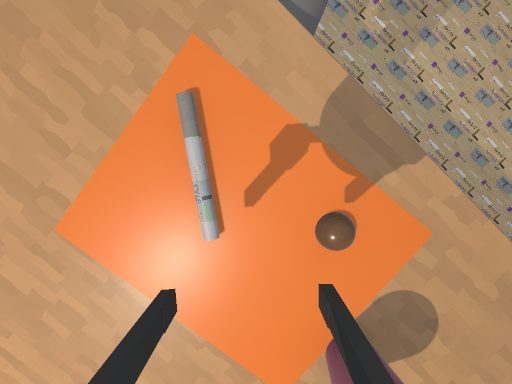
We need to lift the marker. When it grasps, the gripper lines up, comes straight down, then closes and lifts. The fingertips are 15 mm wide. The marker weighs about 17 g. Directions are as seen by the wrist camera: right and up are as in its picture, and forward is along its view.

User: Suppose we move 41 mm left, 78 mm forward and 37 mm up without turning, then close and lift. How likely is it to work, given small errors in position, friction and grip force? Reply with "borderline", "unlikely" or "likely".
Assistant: unlikely
